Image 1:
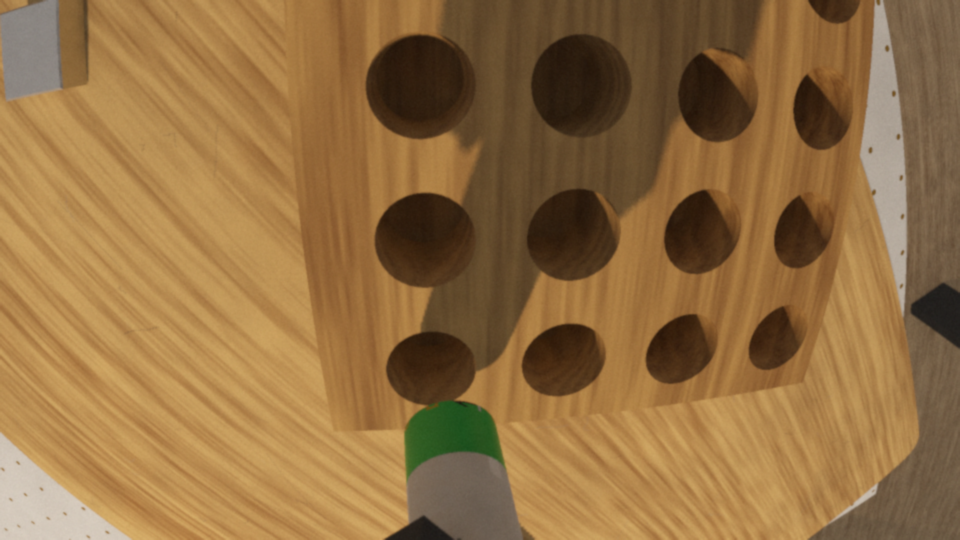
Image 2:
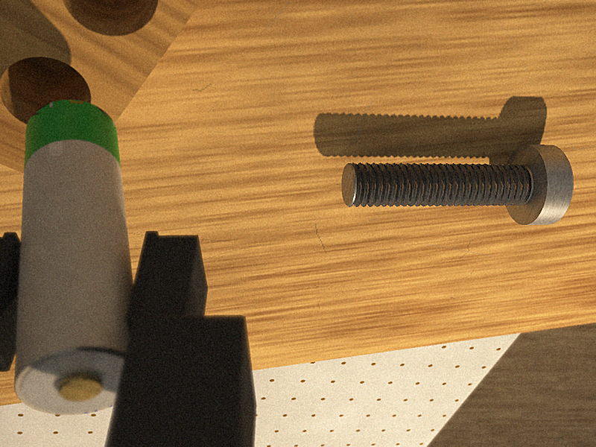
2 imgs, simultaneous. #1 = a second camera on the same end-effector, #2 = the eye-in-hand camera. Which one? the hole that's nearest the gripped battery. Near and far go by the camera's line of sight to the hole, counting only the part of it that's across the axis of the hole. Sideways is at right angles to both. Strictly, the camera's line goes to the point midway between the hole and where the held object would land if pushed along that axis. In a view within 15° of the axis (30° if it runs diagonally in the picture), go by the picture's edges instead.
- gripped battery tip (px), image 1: (450, 433)
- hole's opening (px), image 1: (431, 370)
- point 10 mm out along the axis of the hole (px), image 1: (432, 394)
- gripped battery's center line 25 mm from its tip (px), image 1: (463, 523)
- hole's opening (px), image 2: (46, 95)
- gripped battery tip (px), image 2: (72, 134)
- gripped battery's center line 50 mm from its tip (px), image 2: (77, 294)
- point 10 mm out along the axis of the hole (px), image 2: (42, 117)
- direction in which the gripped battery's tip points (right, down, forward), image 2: [-0.25, -0.70, 0.66]
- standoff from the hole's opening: 16 mm
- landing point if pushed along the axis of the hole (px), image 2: (76, 97)
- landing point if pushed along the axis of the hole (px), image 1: (446, 391)
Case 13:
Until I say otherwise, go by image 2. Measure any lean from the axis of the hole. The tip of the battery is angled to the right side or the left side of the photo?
It is angled to the left side.
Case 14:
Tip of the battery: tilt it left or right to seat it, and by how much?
Right by 5°
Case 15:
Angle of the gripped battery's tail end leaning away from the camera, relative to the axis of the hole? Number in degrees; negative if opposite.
0
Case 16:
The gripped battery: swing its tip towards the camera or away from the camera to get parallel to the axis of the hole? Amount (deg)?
0°
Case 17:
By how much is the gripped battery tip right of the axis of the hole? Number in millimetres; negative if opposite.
7
